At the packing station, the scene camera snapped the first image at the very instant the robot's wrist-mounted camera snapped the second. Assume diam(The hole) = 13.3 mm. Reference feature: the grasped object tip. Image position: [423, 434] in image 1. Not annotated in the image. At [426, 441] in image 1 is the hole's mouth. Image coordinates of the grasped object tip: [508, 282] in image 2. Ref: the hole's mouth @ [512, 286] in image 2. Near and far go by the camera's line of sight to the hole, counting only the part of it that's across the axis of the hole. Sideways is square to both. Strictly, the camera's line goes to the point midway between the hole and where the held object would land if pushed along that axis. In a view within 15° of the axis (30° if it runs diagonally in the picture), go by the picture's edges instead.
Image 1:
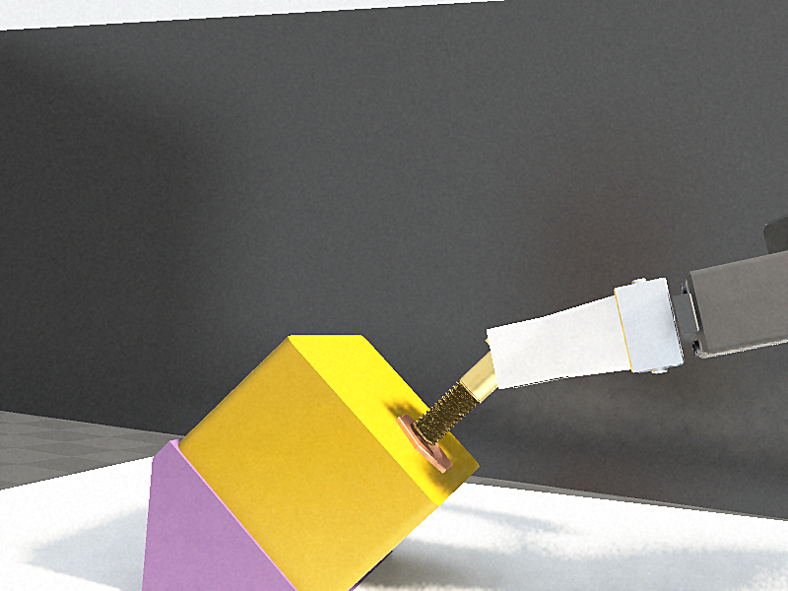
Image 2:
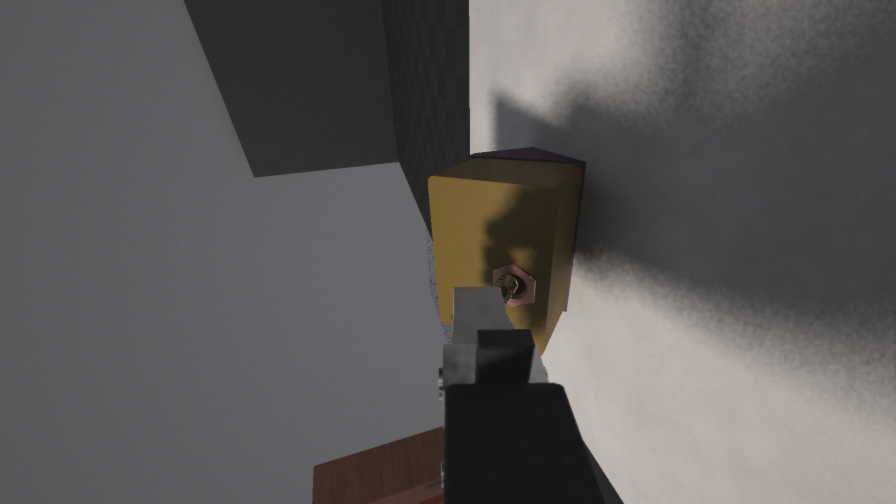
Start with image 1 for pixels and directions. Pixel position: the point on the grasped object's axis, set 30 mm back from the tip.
[481, 380]
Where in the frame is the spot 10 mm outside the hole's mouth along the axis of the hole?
[445, 422]
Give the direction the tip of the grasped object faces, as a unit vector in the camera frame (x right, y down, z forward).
[-0.72, 0.69, 0.10]
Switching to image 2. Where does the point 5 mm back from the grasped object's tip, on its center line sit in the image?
[505, 286]
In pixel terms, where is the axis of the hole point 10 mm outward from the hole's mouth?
[506, 295]
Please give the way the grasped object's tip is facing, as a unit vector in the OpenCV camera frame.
[0.52, -0.38, 0.77]
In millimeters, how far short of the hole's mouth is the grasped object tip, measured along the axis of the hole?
0.3 mm
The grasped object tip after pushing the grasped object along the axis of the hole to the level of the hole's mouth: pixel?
[508, 282]
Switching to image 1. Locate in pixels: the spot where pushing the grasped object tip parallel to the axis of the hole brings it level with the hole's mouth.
[422, 435]
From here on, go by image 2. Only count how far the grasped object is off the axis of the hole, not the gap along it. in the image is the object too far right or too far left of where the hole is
too far left
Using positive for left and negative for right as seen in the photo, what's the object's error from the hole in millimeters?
+3.2 mm
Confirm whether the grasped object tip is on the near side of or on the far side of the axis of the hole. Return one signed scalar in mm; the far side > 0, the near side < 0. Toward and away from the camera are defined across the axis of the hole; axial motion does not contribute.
-0.5
